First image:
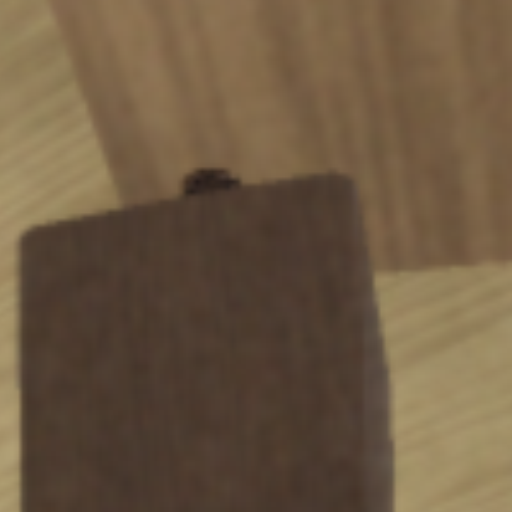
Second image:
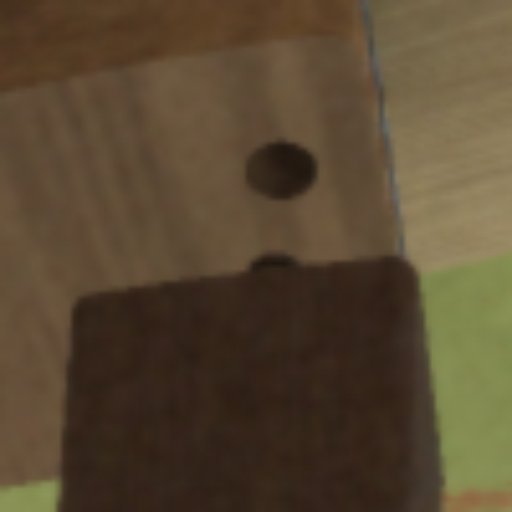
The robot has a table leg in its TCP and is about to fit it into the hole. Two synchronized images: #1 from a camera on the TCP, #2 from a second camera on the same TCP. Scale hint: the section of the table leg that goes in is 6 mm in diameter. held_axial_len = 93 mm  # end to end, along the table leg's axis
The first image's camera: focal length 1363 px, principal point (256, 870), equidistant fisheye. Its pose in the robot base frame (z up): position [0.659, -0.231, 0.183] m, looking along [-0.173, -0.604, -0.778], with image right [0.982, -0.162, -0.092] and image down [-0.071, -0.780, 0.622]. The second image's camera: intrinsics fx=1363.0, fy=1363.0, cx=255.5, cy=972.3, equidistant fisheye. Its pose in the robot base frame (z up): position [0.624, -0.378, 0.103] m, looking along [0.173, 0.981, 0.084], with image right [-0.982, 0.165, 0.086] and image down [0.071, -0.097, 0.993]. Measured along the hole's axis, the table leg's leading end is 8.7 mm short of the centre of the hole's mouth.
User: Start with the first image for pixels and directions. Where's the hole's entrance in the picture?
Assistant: (211, 193)

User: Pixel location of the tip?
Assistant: (212, 193)

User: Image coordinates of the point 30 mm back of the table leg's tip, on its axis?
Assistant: (218, 407)

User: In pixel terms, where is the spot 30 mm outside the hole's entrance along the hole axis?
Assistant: (203, 390)

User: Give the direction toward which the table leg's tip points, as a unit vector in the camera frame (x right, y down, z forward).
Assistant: [-0.04, -0.92, 0.40]

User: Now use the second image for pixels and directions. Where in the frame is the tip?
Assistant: (276, 274)

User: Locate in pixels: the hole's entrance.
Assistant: (281, 171)

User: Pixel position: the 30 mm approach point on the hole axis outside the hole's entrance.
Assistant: (284, 361)

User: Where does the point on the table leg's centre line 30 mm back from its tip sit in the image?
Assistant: (264, 488)

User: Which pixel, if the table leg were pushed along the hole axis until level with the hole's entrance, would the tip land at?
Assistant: (275, 225)

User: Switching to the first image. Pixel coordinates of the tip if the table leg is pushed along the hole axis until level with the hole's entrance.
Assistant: (214, 143)

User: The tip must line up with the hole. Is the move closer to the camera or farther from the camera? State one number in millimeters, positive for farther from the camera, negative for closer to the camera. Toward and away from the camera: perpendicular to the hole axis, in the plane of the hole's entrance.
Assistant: +7

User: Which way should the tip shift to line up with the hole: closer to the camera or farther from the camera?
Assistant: Farther

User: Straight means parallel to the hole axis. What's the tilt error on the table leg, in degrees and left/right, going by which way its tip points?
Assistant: 2° left
